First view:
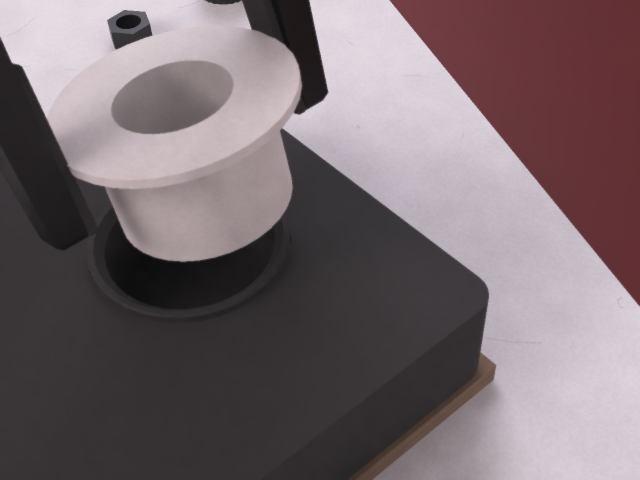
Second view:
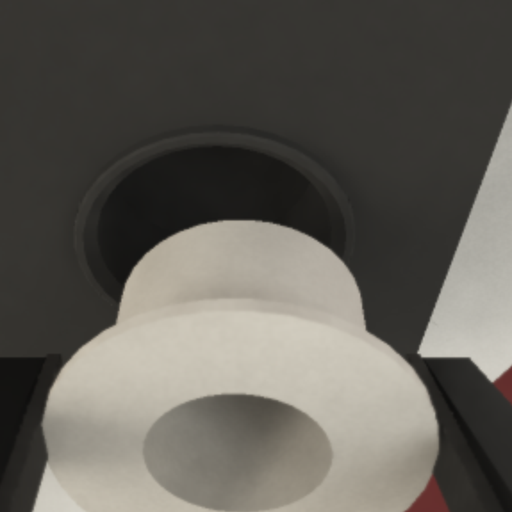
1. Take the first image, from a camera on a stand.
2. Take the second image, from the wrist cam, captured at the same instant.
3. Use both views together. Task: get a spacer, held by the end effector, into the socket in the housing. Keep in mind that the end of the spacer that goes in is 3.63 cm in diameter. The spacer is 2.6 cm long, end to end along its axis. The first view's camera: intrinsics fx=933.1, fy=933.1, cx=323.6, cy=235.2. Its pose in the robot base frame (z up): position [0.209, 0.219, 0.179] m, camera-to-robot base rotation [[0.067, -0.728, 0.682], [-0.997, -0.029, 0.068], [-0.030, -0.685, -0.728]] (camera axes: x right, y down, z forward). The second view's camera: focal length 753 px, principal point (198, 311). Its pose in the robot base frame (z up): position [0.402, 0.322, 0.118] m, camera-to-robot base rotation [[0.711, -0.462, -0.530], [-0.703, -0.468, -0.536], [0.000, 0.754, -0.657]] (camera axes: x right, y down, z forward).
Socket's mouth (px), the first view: (188, 236)
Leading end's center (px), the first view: (206, 199)
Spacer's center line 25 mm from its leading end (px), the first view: (173, 100)
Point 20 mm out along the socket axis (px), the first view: (175, 168)
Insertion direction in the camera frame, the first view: [0.03, 0.68, 0.73]
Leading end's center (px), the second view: (240, 319)
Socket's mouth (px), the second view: (214, 250)
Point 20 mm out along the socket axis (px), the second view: (216, 349)
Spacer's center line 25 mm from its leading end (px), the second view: (237, 450)
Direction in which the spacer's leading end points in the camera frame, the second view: [0.06, -0.66, 0.75]
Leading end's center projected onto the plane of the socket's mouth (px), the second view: (237, 266)
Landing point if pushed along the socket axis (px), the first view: (212, 236)
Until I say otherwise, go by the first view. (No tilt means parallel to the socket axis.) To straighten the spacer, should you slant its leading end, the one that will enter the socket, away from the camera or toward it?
away
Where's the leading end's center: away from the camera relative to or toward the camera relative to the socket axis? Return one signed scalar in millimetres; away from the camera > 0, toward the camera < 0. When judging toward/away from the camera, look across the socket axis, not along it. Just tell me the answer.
-1.3
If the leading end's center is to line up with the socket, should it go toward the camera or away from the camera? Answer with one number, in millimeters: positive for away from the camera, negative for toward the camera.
1.3
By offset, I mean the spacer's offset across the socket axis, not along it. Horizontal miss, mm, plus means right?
5.1 mm
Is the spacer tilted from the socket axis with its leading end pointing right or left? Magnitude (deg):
Right, 7 deg
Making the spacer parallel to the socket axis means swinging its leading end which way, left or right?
Left
